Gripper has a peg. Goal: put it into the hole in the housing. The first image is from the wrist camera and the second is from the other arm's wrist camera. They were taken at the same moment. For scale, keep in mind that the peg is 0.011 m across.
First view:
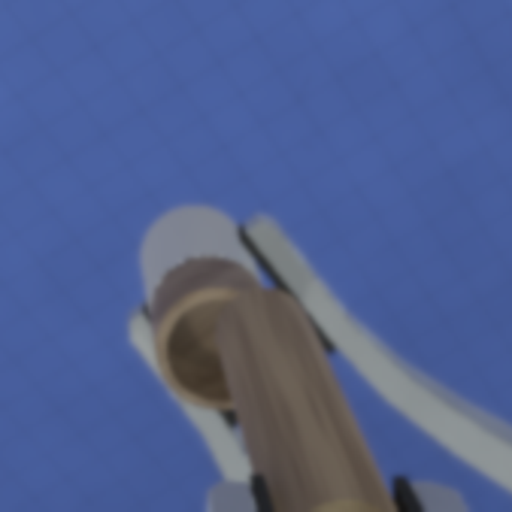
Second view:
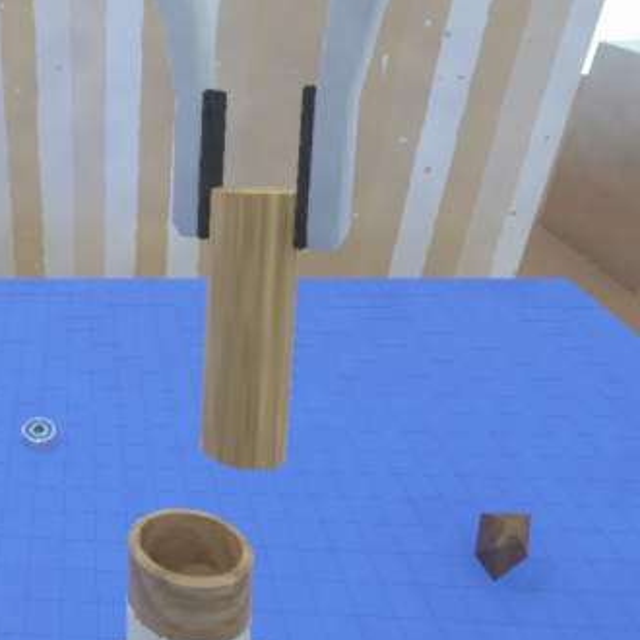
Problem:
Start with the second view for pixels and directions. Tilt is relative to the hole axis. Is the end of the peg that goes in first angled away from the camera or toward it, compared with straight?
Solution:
toward
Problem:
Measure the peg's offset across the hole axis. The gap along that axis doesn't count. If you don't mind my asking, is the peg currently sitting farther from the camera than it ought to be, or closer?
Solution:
farther
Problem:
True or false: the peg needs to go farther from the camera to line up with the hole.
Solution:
False
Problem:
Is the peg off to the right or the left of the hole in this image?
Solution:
The right
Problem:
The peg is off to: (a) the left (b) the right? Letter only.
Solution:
b
